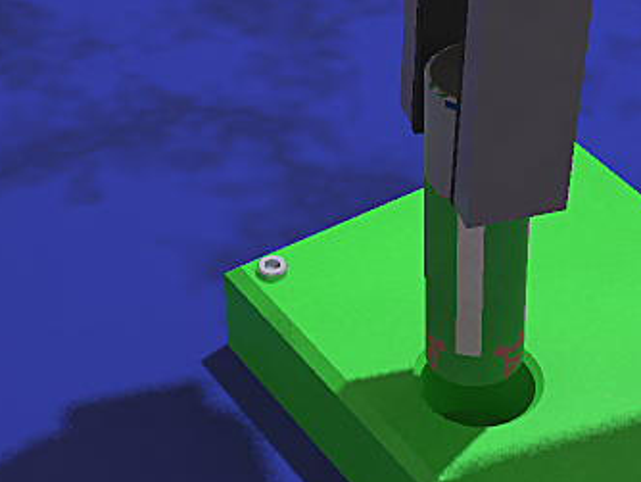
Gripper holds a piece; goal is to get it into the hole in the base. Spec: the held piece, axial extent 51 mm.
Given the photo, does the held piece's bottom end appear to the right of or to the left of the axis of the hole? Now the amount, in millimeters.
Left, 0.9 mm
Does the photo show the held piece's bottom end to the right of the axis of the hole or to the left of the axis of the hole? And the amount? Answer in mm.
Left, 0.9 mm
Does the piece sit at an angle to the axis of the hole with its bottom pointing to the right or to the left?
Right
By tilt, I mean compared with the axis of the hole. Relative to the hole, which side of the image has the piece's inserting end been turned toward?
Right
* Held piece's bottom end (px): [474, 352]
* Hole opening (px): [478, 378]
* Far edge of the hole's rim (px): [481, 338]
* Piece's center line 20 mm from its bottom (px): [476, 248]
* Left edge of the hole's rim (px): [420, 372]
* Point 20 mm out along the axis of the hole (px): [487, 278]
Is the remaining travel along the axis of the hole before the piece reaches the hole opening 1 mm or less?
No
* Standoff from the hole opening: 5.6 mm
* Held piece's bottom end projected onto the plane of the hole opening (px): [471, 380]
